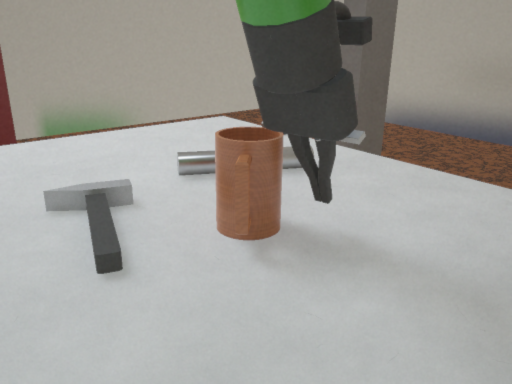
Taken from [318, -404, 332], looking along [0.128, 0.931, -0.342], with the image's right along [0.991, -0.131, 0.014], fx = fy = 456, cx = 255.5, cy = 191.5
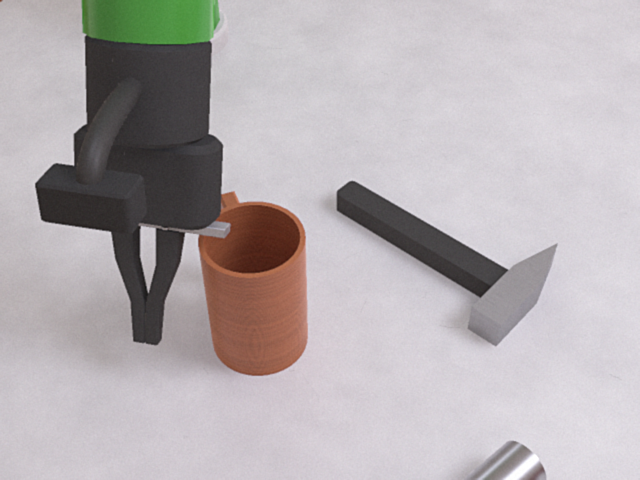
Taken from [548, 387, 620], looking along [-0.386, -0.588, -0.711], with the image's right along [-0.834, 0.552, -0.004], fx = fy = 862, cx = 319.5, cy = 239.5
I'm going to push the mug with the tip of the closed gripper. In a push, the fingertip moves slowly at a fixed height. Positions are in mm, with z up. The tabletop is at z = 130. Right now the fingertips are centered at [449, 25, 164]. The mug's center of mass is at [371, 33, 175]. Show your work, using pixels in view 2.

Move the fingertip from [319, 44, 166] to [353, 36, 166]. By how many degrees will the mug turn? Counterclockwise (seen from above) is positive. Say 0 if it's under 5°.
Center of mass: [253, 289]
Path: [324, 276] to [279, 289]
Looking along the push, its line passes 1 mm right of the center of mass.
That leaves almost no lever to turn it.
Answer: 0
